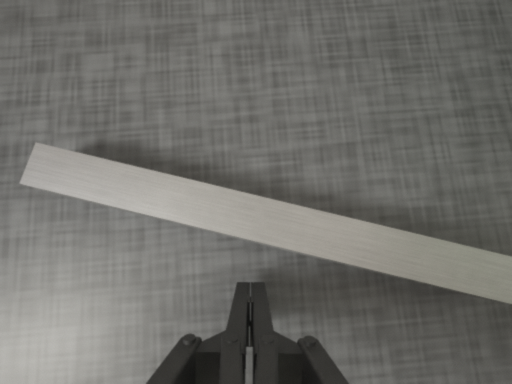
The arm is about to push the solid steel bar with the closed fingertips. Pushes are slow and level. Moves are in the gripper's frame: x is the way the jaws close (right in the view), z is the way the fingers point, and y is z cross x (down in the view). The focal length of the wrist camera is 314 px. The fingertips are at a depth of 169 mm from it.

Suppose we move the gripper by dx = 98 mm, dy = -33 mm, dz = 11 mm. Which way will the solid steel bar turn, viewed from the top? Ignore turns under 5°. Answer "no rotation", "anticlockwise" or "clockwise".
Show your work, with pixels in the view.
The push goes from [250, 302] to [426, 240].
In the view, it goes mostly right.
The center of mass is at [267, 223].
The push's line passes below the center of mass.
Pushing right, below the center of mass, turns it counterclockwise.
Answer: anticlockwise
